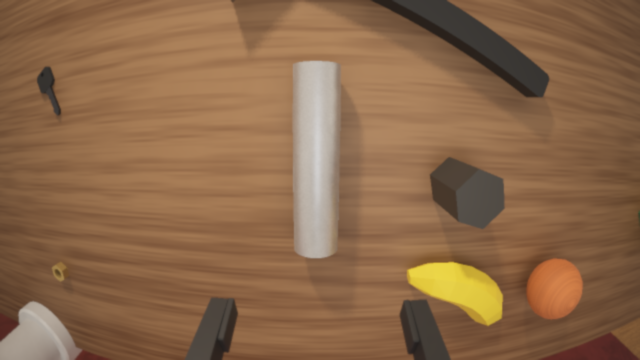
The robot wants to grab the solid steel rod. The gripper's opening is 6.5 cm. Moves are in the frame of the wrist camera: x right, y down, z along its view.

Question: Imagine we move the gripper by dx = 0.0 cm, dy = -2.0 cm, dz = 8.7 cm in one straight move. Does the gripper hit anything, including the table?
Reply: No.

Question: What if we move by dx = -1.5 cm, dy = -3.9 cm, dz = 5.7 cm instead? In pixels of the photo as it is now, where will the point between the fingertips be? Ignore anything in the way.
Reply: (292, 199)

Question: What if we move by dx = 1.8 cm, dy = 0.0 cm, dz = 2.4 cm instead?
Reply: (358, 287)
